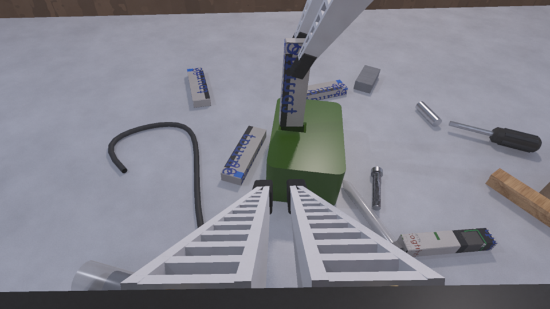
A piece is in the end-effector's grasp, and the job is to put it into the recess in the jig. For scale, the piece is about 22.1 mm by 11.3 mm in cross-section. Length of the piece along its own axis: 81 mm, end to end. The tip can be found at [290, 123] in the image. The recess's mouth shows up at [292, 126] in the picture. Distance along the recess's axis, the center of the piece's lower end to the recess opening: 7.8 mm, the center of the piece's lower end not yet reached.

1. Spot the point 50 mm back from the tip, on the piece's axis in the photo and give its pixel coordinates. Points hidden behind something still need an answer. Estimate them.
[295, 76]
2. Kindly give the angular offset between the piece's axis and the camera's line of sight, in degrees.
57°
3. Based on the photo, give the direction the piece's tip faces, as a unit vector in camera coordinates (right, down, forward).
[-0.05, 0.77, 0.63]
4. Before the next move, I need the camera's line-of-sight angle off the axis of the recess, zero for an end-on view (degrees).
51°
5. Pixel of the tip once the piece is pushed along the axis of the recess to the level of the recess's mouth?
[290, 129]
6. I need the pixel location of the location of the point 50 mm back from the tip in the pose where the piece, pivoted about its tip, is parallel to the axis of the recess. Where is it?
[295, 78]
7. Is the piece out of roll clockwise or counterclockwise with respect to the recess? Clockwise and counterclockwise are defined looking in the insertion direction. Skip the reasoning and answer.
counterclockwise
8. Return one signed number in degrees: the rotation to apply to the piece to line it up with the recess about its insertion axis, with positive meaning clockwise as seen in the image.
11
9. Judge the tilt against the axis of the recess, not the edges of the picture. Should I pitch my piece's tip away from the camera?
Yes.
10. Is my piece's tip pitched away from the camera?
No.
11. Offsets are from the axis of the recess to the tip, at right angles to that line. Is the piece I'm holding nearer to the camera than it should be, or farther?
It's nearer than it should be.
